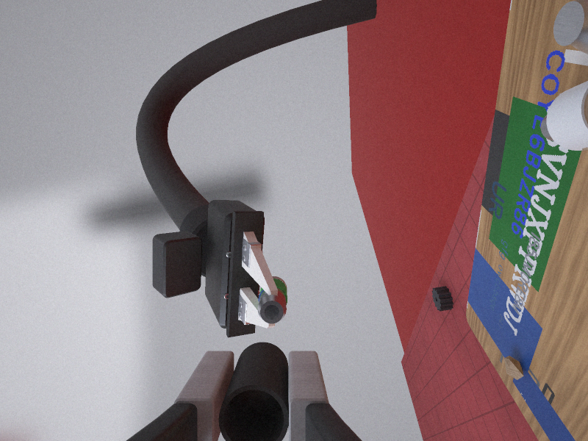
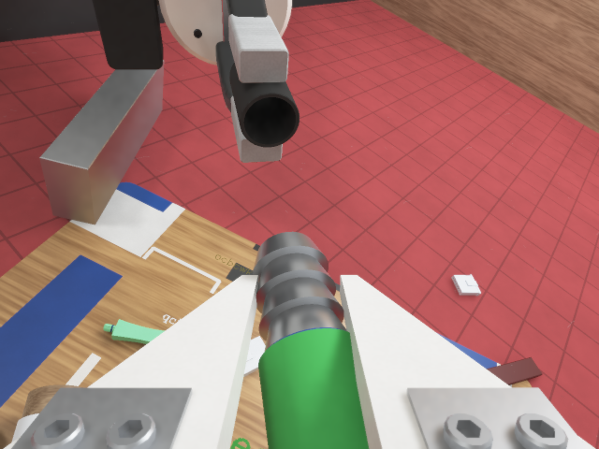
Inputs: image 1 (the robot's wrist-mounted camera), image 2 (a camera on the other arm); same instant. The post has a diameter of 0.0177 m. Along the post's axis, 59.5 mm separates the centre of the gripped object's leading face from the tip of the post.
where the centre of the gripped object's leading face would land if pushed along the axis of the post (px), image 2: (304, 245)
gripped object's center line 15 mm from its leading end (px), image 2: (263, 101)
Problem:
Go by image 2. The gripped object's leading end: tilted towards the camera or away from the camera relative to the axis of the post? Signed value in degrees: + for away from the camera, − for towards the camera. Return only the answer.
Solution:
2
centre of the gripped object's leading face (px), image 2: (270, 121)
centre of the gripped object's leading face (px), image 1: (262, 367)
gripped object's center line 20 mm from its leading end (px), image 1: (258, 393)
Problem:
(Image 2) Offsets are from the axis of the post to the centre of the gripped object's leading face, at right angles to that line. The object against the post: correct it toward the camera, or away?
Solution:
away
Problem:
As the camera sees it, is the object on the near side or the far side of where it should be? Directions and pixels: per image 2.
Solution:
the near side
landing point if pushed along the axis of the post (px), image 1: (268, 319)
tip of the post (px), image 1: (271, 312)
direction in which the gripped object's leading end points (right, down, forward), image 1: [0.00, 0.00, 1.00]
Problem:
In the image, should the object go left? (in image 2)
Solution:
Yes
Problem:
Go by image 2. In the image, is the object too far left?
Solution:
No
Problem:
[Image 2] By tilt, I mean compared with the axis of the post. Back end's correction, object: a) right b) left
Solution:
a
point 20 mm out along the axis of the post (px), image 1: (270, 323)
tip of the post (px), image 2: (286, 252)
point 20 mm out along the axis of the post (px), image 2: (274, 199)
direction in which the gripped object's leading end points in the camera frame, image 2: [0.22, 0.69, -0.69]
